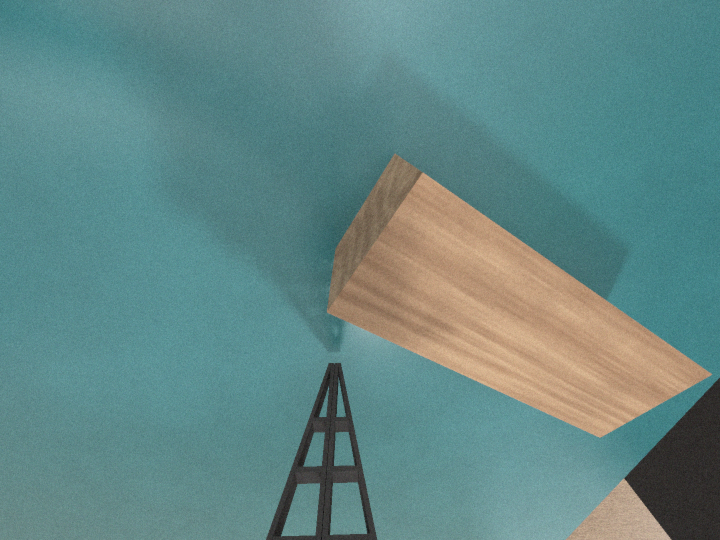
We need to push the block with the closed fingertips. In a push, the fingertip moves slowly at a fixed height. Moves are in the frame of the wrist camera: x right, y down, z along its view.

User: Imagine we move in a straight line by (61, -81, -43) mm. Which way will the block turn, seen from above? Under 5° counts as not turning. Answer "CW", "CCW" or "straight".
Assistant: CW
